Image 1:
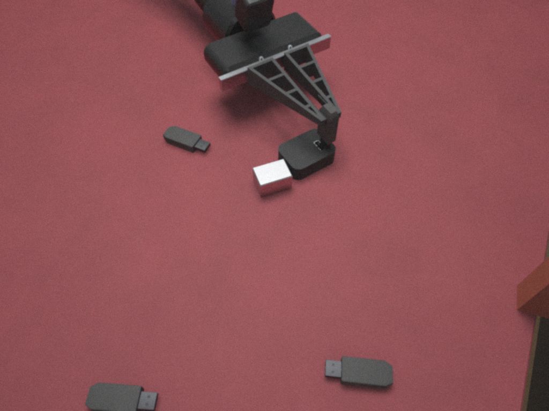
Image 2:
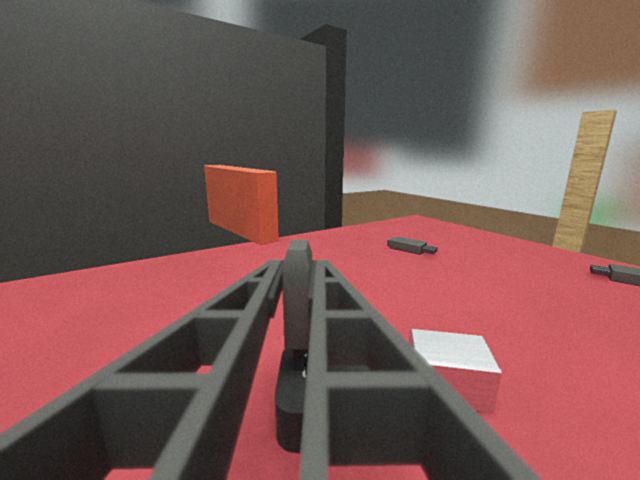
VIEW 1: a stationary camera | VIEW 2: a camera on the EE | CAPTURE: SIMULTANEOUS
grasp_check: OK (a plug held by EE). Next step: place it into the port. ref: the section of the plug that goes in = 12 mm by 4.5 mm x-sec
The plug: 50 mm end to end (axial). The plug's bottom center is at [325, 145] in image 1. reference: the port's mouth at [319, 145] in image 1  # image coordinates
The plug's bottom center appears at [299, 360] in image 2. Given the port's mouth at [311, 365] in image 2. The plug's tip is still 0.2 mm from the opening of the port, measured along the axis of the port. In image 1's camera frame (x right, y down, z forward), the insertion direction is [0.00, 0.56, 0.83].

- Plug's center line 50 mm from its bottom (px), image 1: [329, 108]
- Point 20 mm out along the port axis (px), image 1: [321, 131]
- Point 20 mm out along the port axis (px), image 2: [311, 321]
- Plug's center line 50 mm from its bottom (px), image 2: [297, 244]
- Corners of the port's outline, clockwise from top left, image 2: [305, 354], [317, 354], [317, 376], [304, 376]
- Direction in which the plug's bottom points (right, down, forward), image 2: [-0.01, 0.96, 0.27]
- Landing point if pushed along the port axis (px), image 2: [299, 361]
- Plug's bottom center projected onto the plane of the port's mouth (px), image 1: [325, 145]
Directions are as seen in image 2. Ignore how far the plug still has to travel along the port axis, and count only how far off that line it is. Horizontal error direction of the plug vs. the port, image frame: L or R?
L
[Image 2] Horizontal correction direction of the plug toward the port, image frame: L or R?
R
